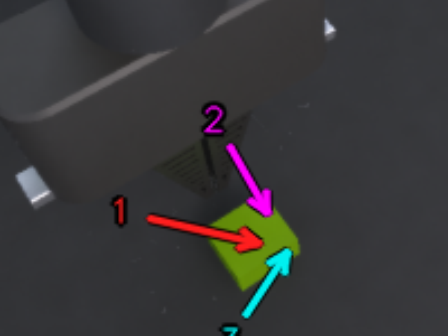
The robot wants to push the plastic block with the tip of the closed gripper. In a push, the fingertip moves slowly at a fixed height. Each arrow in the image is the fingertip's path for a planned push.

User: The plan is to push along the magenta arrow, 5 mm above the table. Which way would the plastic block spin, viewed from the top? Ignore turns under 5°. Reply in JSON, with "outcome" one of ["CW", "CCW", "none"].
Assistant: {"outcome": "CW"}
